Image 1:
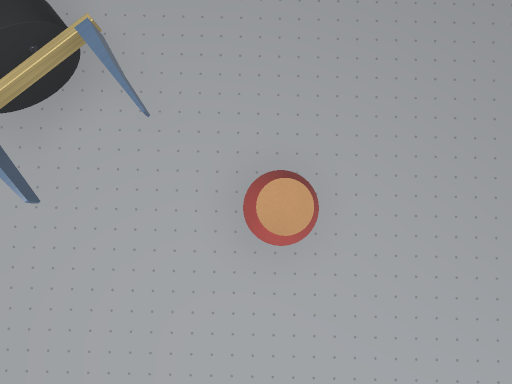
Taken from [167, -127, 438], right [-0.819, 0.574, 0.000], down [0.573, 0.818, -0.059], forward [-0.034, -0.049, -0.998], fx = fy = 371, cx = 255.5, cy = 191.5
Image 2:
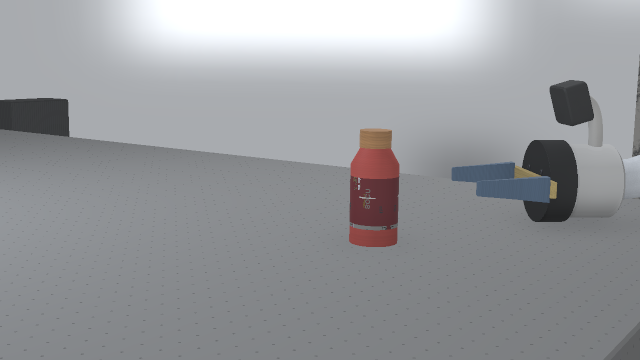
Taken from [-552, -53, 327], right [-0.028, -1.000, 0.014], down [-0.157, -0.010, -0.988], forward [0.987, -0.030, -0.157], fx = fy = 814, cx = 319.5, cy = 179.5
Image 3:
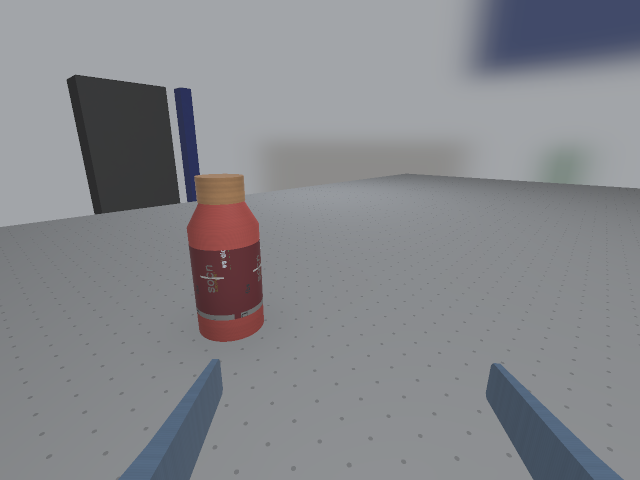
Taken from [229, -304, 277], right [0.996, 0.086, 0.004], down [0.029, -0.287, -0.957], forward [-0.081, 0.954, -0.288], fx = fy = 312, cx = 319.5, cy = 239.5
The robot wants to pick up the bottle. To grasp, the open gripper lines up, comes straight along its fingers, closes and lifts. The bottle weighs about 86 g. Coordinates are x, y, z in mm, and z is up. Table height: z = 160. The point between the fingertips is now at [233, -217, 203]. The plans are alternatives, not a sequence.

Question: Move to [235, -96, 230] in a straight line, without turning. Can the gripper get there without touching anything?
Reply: Yes.

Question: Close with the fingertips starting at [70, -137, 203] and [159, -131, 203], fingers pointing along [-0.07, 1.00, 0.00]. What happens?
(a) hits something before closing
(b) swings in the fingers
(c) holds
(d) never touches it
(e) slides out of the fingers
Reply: a

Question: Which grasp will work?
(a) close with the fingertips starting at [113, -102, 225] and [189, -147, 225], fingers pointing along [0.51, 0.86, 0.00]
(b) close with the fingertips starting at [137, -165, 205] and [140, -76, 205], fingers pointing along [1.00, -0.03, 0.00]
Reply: (a)
